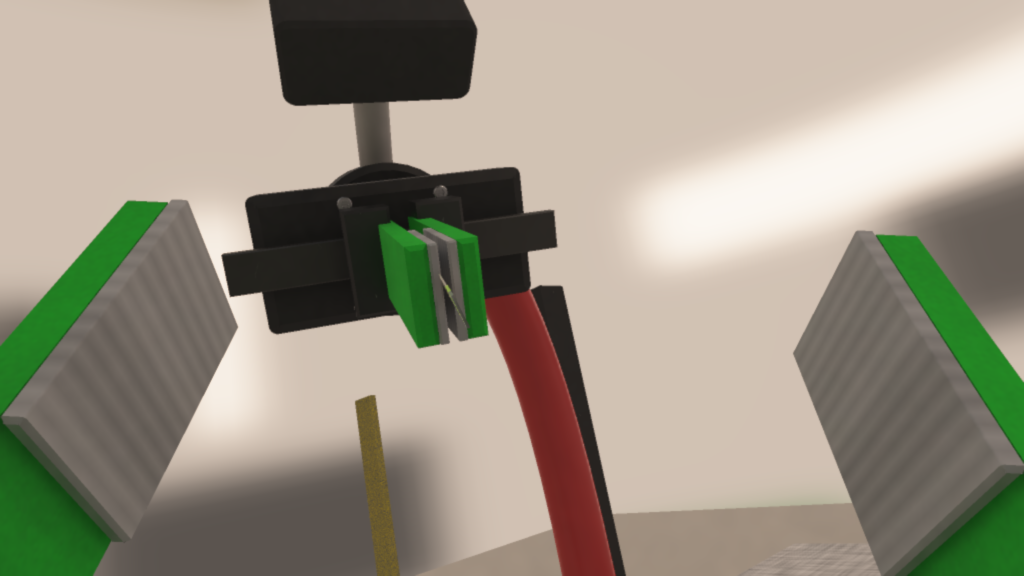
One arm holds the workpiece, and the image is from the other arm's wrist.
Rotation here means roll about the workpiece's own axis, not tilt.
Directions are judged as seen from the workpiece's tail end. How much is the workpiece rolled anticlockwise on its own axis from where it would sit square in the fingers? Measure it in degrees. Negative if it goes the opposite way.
-19
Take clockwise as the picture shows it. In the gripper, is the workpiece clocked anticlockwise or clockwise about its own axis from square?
Anticlockwise
